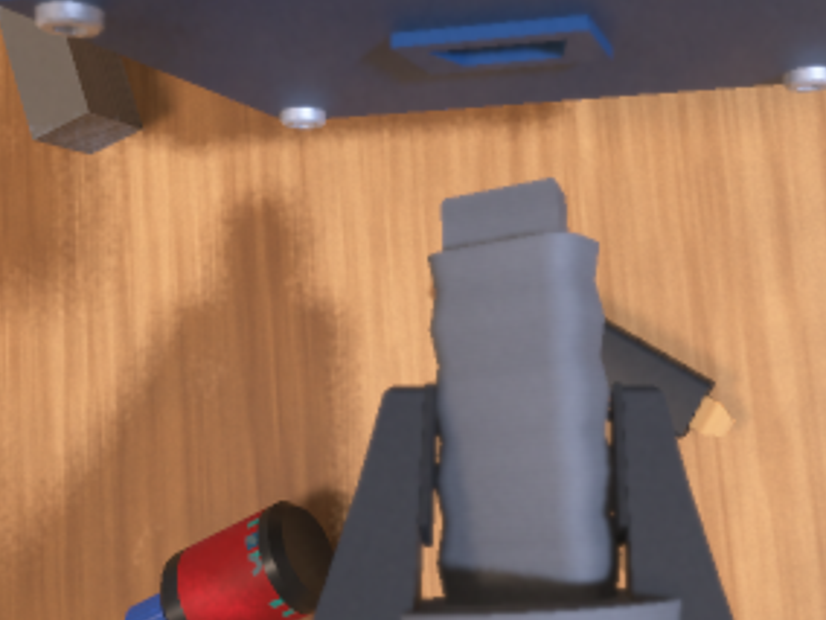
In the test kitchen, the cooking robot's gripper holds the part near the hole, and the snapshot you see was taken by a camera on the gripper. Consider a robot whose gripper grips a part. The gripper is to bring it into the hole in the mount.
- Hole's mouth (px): (504, 54)
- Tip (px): (509, 193)
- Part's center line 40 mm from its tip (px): (528, 566)
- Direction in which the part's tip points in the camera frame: [-0.05, -0.96, 0.26]
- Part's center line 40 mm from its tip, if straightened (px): (515, 561)
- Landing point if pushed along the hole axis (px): (507, 53)
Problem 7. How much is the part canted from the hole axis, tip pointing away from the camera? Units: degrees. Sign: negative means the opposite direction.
+8
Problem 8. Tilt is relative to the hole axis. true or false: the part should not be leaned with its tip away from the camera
true
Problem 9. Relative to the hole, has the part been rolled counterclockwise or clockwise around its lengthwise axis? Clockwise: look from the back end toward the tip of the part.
Counterclockwise
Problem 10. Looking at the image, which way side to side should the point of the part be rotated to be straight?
Right
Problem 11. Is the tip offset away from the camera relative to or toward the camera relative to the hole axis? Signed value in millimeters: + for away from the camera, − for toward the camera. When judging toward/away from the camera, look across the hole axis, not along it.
0
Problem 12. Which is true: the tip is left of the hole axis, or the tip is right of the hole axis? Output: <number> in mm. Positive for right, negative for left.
0
